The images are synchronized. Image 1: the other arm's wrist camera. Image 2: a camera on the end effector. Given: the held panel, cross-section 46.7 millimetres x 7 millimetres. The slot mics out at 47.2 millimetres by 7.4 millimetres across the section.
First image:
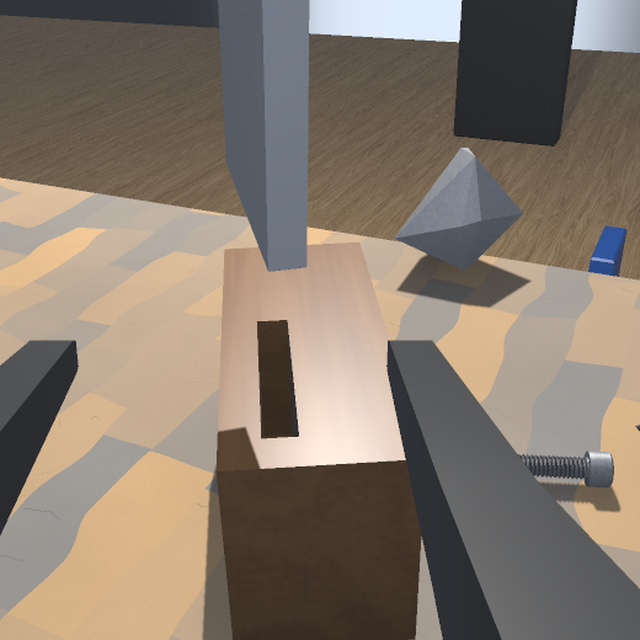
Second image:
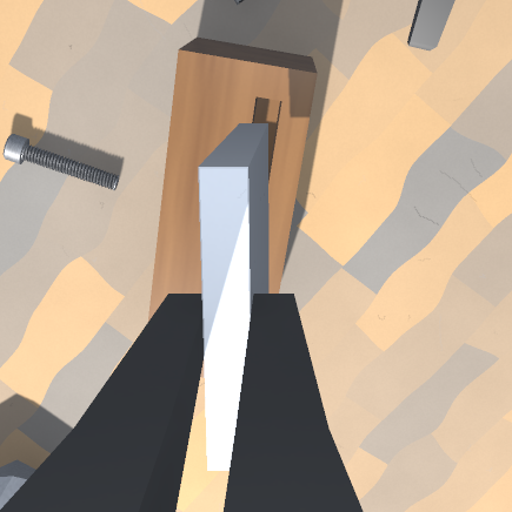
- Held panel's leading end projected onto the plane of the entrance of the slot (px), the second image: x=259, y=182
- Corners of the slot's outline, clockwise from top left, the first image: x=256, y=321, x=287, y=319, x=299, y=436, x=261, y=438
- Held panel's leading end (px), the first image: x=262, y=210
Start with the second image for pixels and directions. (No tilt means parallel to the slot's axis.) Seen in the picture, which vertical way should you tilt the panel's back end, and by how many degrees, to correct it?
Down, 6°
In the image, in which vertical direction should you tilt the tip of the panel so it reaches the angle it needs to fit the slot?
Up
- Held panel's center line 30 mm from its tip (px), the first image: x=258, y=57
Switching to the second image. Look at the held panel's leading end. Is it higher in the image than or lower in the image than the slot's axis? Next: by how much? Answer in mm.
Lower, 0.8 mm
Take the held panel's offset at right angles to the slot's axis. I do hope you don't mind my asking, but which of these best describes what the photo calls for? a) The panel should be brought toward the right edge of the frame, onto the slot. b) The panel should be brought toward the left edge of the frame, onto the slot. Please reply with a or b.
b
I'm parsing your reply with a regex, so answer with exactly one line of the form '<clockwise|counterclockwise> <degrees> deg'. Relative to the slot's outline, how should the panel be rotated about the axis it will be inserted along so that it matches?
clockwise 9 deg
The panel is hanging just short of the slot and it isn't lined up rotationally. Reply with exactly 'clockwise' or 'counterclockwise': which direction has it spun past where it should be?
counterclockwise
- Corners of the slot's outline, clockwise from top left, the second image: x=255, y=96, x=281, y=101, x=257, y=256, x=232, y=252
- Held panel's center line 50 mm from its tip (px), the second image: x=242, y=267
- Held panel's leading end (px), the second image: x=254, y=218
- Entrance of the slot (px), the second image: x=256, y=179
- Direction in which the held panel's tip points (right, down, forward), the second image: [0.01, -0.27, 0.96]
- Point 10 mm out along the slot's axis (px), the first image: x=273, y=333
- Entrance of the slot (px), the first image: x=275, y=372
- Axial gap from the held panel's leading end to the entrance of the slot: 37.7 mm
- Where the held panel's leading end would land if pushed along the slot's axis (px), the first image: x=271, y=371
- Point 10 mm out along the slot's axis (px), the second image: x=255, y=187
